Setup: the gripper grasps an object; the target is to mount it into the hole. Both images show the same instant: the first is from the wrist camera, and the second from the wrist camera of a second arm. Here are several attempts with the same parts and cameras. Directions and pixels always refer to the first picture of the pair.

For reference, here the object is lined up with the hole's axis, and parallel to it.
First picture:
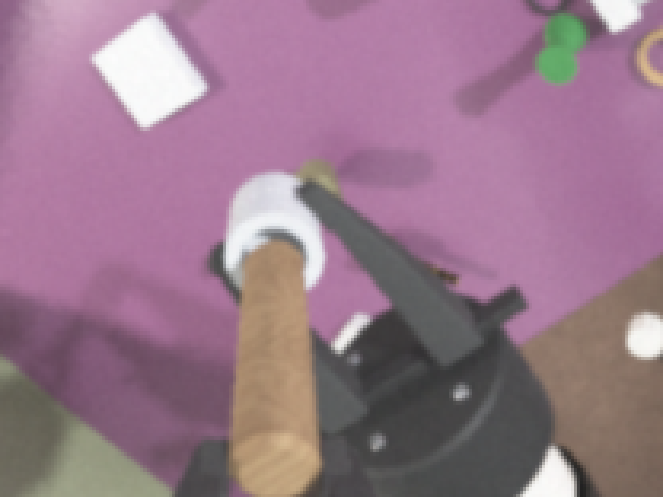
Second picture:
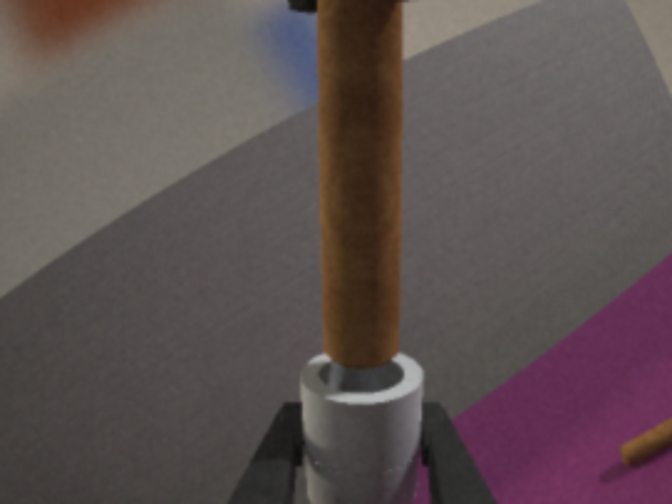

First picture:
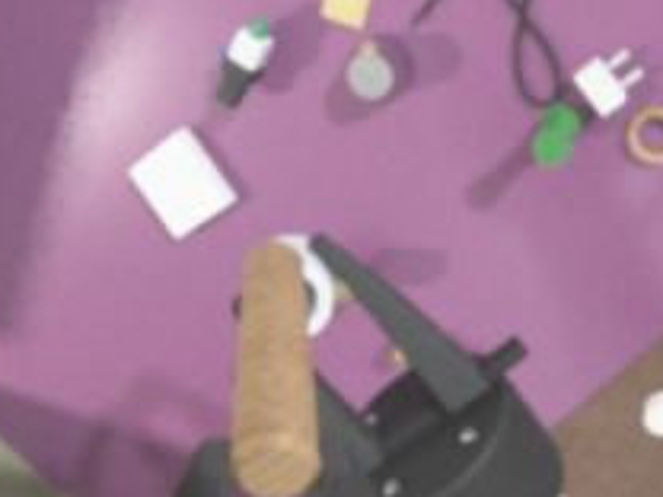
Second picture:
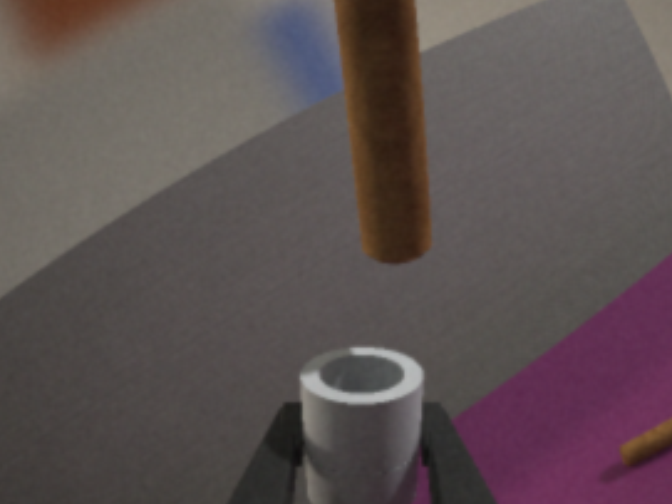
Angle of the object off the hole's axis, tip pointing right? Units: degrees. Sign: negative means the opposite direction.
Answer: -3
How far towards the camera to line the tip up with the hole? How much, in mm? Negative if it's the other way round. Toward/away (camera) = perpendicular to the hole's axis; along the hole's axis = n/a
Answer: -17
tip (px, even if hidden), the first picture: (274, 265)
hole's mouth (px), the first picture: (288, 300)
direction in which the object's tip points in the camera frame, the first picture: [0.01, -0.49, 0.87]
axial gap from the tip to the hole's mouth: 24 mm

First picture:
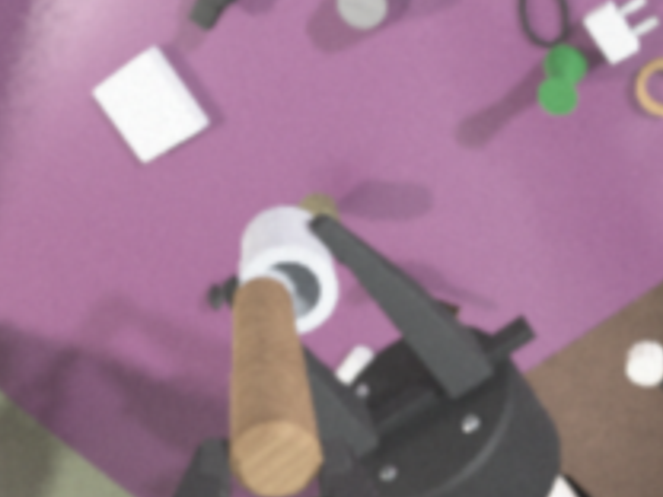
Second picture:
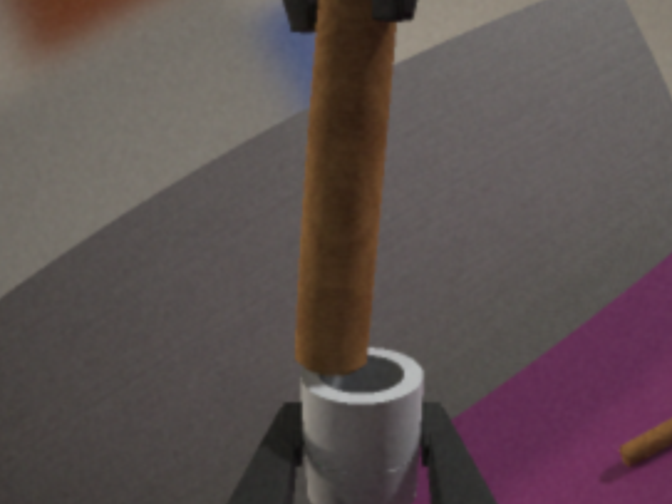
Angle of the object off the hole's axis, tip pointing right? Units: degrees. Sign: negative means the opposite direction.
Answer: -2
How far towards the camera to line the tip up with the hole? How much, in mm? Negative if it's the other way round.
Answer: 2
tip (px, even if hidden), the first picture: (262, 300)
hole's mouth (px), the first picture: (288, 291)
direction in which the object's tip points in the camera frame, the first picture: [-0.03, -0.35, 0.93]
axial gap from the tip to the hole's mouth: 1 mm

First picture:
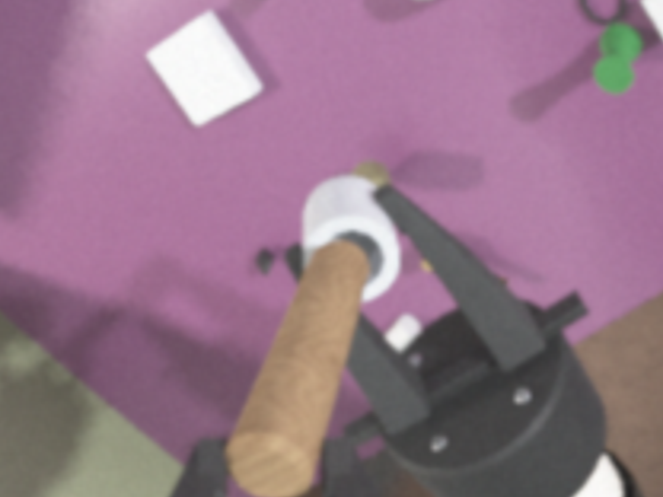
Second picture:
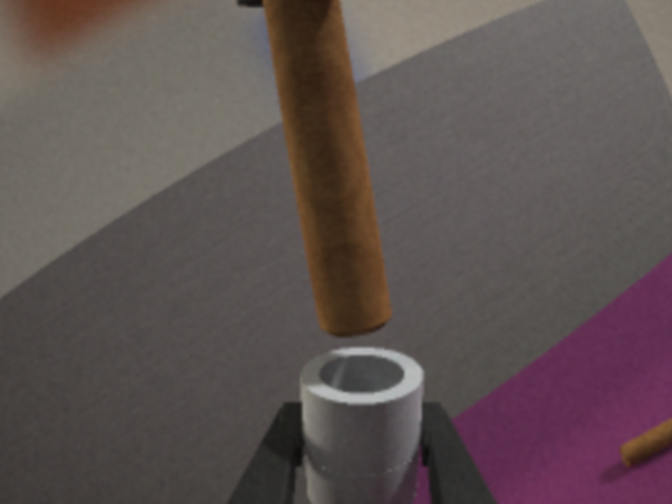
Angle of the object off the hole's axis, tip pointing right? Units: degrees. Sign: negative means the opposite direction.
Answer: 11
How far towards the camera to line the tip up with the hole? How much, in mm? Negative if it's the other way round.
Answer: -4
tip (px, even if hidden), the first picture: (340, 264)
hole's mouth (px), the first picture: (351, 260)
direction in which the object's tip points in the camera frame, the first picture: [0.24, -0.49, 0.84]
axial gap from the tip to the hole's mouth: 9 mm

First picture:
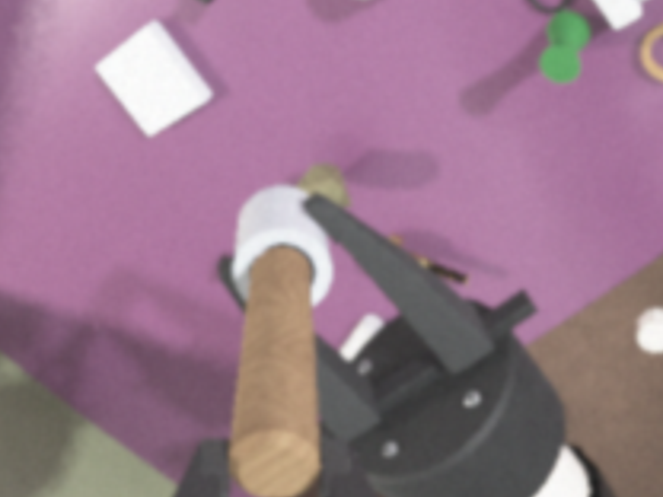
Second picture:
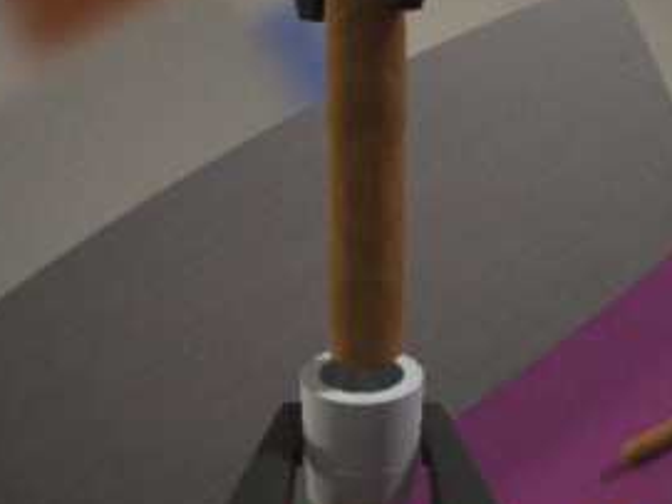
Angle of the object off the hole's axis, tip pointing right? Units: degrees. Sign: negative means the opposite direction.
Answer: 1
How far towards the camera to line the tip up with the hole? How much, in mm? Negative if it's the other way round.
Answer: -2
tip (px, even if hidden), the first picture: (280, 271)
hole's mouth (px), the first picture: (282, 273)
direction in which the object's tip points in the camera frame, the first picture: [0.03, -0.47, 0.88]
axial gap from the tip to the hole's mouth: 3 mm
